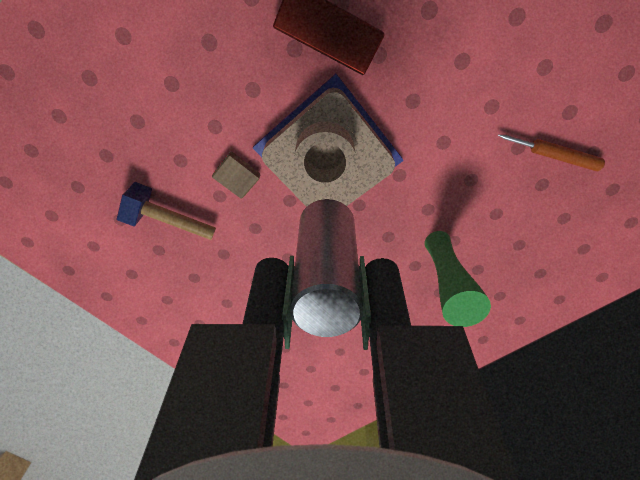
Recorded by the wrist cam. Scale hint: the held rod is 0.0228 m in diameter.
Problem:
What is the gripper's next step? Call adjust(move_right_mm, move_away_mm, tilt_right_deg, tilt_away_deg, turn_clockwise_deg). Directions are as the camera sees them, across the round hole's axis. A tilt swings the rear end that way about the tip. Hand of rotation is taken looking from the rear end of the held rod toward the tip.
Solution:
adjust(-0.9, -0.4, 0, -3, 0)
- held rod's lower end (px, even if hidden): (327, 221)
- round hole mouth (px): (325, 163)
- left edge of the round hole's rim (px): (303, 163)
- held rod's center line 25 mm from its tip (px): (326, 257)
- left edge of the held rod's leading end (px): (302, 221)
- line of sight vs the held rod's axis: 32 degrees
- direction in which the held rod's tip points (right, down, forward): [0.02, -0.57, 0.82]
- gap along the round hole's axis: 64.8 mm
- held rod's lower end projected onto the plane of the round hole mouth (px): (326, 163)
